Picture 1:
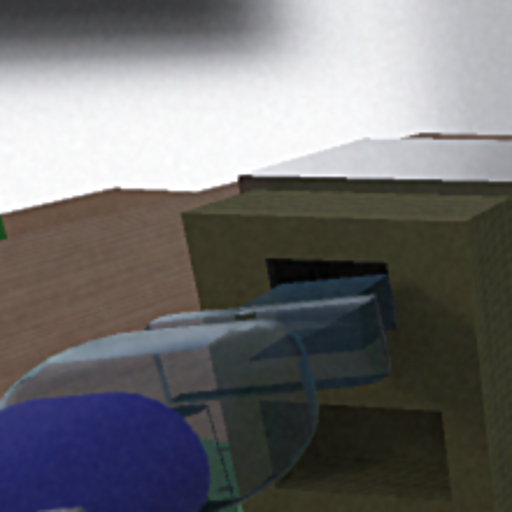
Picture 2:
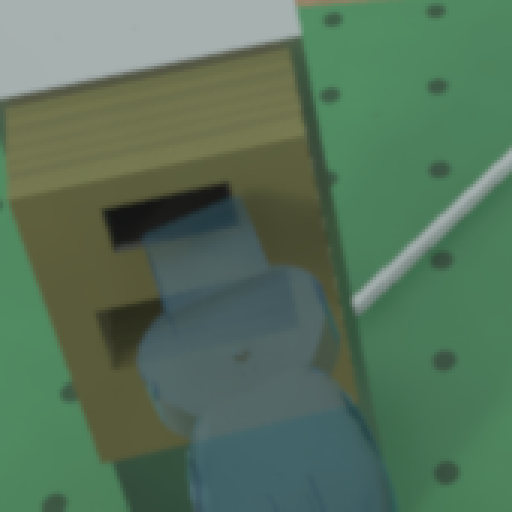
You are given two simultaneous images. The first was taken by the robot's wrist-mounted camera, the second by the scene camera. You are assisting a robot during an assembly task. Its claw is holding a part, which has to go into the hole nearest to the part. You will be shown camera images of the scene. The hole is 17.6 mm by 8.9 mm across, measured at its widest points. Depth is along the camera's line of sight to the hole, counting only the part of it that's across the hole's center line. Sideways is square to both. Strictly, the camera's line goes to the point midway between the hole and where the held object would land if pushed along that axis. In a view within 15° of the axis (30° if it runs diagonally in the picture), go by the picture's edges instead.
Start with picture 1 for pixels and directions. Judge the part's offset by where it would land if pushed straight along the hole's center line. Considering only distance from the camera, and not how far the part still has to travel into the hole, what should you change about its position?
Move it farther from the camera

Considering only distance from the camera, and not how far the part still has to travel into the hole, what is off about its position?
It is too close to the camera

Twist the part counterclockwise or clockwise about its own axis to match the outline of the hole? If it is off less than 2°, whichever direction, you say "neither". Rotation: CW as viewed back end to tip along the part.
Clockwise

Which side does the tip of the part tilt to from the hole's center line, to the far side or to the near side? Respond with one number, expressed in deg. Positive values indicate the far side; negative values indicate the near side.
9.9

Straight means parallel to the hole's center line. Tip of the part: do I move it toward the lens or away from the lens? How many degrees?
Toward the lens, 9.9°

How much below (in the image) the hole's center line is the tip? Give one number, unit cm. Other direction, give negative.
0.15
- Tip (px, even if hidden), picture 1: (341, 301)
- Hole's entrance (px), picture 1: (331, 294)
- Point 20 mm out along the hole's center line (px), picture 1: (251, 336)
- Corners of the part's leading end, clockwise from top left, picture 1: (285, 284), (387, 274), (397, 318), (296, 328)
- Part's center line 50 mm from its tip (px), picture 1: (167, 419)
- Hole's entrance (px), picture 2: (171, 217)
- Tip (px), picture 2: (196, 228)
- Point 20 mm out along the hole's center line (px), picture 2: (183, 326)
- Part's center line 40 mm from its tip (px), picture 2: (272, 438)
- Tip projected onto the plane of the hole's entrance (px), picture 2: (194, 212)
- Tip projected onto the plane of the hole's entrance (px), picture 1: (352, 295)

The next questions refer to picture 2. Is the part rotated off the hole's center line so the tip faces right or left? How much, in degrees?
Left, 9.4°

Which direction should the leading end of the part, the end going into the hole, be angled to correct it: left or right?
right
